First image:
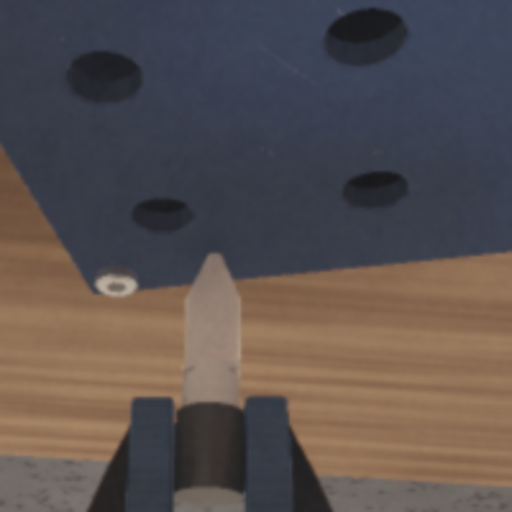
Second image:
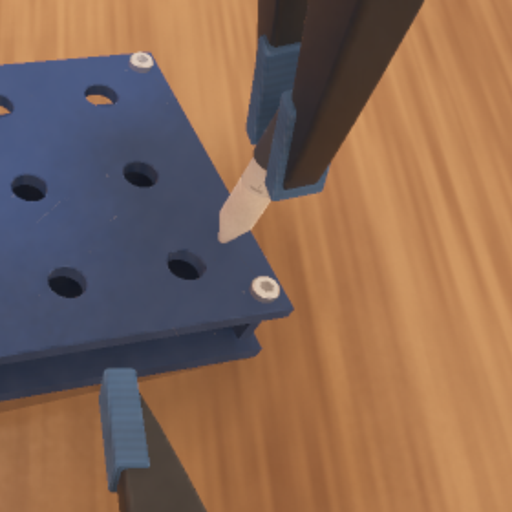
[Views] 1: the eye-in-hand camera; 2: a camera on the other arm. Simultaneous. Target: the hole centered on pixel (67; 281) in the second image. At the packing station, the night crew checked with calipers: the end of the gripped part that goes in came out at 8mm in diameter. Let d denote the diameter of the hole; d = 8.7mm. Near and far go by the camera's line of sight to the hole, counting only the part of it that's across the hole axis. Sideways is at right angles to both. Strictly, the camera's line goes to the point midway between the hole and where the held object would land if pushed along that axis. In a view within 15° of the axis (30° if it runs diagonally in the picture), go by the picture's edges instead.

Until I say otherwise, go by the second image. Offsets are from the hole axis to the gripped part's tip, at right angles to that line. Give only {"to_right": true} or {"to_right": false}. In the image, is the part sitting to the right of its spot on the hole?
{"to_right": true}

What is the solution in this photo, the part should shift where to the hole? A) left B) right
A

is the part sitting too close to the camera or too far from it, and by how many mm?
too far from the camera, 30.1 mm

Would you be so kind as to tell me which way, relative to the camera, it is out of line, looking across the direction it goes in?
Away from the camera

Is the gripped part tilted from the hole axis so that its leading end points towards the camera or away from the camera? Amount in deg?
away, 0.6 degrees

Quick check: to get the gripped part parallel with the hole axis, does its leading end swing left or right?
right

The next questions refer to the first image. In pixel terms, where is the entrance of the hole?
(104, 80)

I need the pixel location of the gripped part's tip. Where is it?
(214, 256)

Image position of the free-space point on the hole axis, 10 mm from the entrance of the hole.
(101, 156)

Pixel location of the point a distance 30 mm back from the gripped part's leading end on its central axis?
(209, 449)

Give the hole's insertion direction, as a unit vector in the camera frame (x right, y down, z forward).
[0.02, -0.95, 0.30]

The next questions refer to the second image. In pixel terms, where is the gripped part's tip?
(222, 239)

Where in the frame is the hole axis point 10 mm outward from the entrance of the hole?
(78, 250)

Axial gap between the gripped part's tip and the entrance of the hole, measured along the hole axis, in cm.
0.02 cm

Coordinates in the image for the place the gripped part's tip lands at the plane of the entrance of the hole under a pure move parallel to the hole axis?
(222, 240)

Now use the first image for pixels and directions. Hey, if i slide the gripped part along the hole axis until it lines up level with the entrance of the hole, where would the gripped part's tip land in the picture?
(214, 255)
